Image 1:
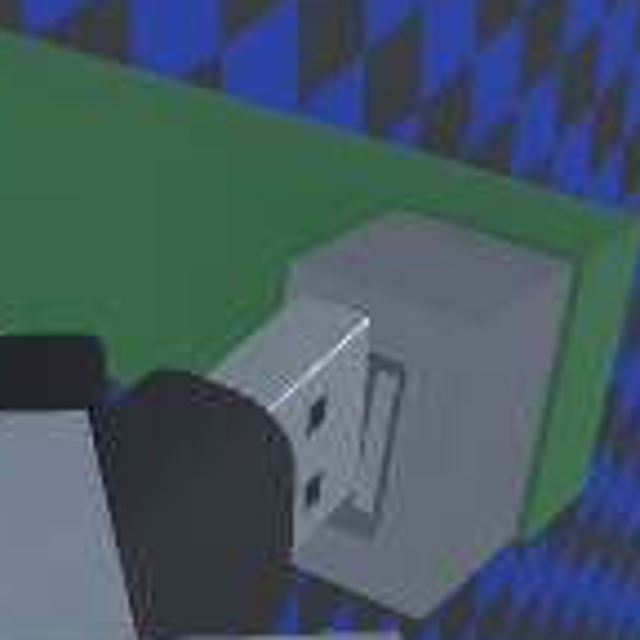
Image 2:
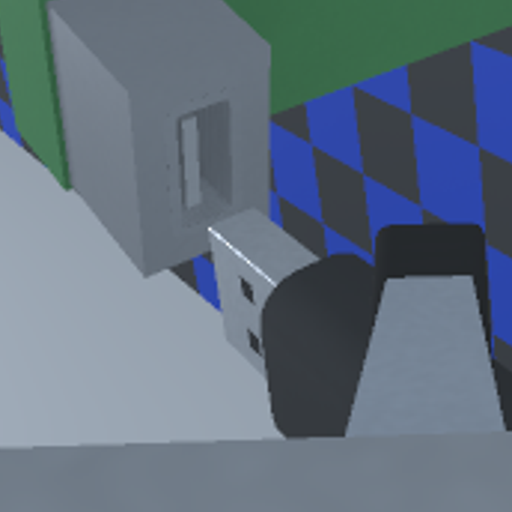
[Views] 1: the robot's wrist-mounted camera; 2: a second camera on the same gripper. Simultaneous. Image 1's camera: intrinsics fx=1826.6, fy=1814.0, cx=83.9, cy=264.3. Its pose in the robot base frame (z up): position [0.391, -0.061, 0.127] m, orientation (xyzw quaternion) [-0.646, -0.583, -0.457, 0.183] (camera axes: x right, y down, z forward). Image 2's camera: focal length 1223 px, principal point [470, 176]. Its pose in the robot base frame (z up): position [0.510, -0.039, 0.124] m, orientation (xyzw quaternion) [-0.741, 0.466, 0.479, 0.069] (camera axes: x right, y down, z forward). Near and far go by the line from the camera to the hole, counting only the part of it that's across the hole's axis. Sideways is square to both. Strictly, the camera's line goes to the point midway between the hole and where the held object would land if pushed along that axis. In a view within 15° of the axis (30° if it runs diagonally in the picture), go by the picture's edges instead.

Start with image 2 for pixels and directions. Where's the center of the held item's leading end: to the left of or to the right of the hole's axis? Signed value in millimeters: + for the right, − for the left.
-3.9
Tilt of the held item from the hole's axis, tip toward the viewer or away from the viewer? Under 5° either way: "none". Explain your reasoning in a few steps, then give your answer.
If it were straight, the held item would be seen about 52° from end-on
It's seen about 42° from end-on
Its tail end leans 52 - 42 = 10° toward the viewer, so its tip points away from the viewer
=> Away
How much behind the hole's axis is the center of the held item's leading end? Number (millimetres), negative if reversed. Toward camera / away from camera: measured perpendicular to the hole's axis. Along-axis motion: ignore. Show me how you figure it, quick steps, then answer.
Image 2: tip at [239, 274], hole at [205, 165]
Image 1: tip at [331, 390], hole at [356, 442]
Let g be the gap along the axis, d the offset away from image 2's camera, and s the offset to the right in image 2
s ≈ -3.9 mm
In image 2 it looks 8.7 mm out along the axis: 0.74 g + 0.67 d + 0.02 s = 8.7
In image 1 it looks -3.2 mm across the axis (down is positive): -0.92 d - 0.4 s = -3.2
Solving: g = 7.2 mm, d = 5.2 mm
=> 5.2
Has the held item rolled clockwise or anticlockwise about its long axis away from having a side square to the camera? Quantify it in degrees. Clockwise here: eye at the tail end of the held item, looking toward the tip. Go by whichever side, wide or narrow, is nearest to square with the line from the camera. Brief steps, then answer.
Across its tip, its midline runs from [216, 284] to [262, 264]
Square to the camera, that would run from [221, 294] to [257, 254]
So it's rolled about 32° clockwise
=> Clockwise, 32°
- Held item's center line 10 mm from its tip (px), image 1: [236, 479]
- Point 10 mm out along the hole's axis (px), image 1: [274, 498]
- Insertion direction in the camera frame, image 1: [0.59, -0.25, 0.77]
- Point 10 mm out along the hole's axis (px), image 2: [268, 233]
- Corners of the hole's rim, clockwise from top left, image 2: [176, 116], [229, 97], [232, 209], [183, 229]
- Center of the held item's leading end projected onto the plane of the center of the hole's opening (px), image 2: [197, 225]
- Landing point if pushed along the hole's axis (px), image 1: [388, 354]
